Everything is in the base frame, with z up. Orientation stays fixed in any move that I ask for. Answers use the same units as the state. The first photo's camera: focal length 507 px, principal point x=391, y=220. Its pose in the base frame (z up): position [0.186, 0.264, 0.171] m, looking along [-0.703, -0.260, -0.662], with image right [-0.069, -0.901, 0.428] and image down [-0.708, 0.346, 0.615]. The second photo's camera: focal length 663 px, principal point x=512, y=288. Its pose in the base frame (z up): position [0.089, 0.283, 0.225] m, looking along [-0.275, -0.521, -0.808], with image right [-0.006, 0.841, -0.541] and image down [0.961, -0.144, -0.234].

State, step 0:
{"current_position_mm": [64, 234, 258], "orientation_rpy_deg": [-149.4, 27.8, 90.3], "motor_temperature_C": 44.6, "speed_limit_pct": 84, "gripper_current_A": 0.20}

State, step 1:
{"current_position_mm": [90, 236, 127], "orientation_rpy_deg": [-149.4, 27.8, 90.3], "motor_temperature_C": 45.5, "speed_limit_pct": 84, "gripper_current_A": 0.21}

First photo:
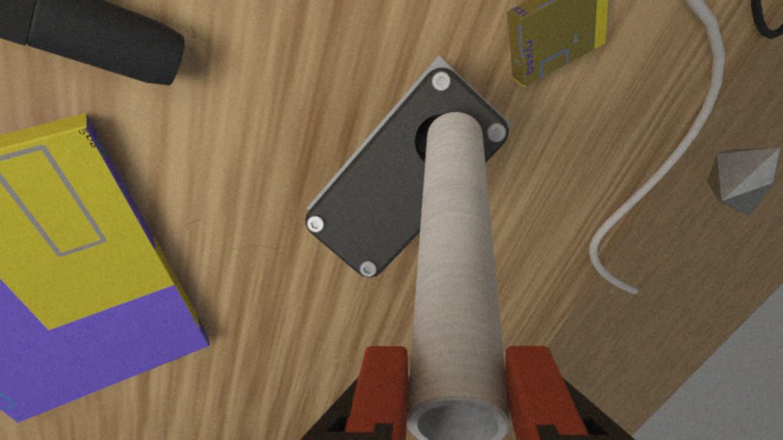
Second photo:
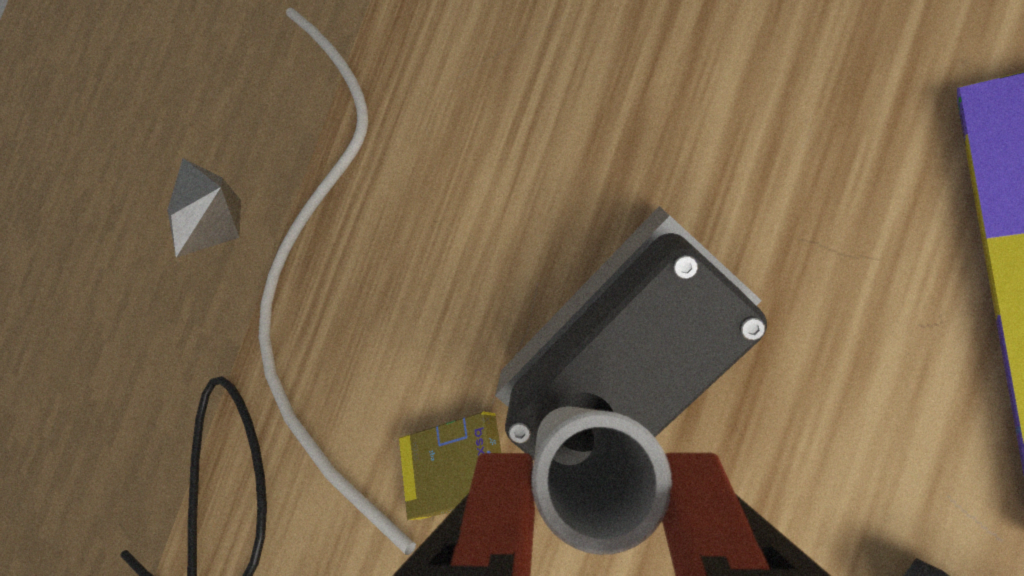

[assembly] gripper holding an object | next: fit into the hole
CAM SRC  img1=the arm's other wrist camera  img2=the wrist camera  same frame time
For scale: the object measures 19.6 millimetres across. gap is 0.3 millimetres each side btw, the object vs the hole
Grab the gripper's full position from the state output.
[90, 236, 127]
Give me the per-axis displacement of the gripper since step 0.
[26, 2, -131]
